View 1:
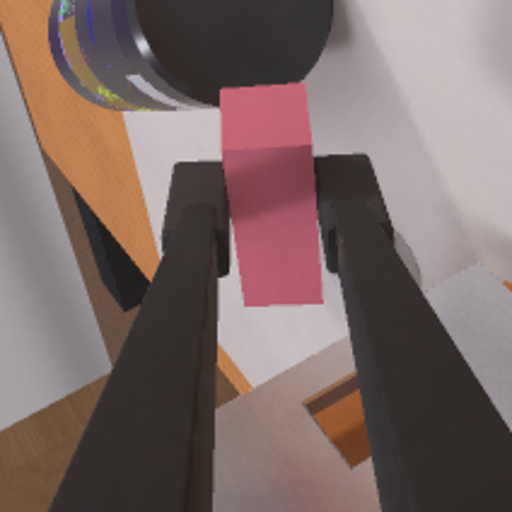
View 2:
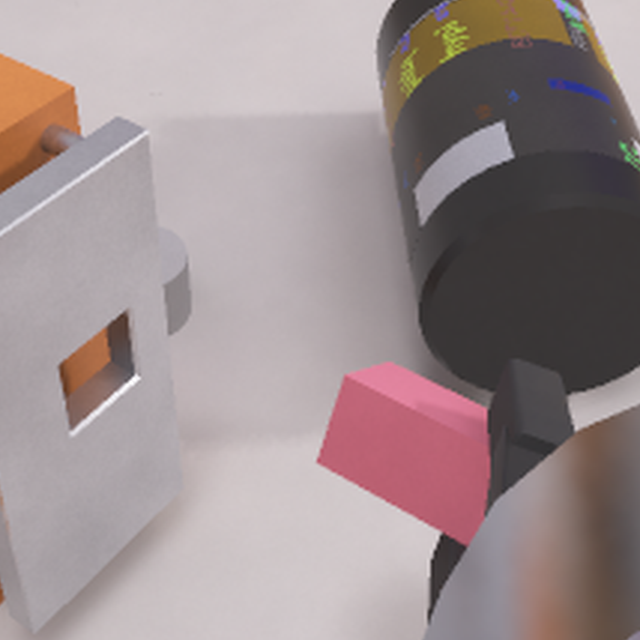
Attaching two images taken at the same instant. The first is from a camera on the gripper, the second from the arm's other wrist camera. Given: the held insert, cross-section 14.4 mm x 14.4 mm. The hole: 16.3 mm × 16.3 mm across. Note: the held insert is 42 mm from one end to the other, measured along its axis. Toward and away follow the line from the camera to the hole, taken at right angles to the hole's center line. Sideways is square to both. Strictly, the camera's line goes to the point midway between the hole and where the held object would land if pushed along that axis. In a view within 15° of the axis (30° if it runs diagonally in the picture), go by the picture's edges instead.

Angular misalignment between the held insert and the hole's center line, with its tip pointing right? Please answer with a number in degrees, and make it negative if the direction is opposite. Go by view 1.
1
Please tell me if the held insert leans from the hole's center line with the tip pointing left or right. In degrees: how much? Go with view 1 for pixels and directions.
right, 1 deg
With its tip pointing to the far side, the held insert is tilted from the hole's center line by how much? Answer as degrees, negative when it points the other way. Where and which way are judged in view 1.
1
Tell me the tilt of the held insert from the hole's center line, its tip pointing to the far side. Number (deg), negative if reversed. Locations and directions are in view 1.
1
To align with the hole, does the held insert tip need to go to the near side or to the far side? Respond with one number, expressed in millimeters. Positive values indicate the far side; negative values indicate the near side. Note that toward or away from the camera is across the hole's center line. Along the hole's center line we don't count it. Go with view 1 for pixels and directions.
-2
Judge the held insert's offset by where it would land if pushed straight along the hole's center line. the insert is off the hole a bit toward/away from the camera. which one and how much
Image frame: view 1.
away, 2 mm
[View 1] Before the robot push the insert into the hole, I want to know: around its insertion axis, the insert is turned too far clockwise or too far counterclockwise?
Too far clockwise
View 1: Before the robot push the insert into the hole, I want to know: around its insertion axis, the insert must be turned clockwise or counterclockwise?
Counterclockwise
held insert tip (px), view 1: (281, 273)
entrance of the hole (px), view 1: (359, 415)
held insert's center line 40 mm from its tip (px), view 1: (265, 124)
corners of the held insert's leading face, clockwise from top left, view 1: (241, 244), (316, 240), (323, 304), (244, 307)
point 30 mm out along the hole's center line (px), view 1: (359, 331)
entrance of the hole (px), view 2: (101, 371)
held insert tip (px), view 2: (354, 410)
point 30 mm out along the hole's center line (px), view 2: (240, 453)
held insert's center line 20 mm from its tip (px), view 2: (468, 470)
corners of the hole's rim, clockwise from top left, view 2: (61, 366), (129, 310), (138, 377), (73, 433)
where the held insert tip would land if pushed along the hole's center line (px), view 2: (135, 293)
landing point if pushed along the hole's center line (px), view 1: (290, 402)
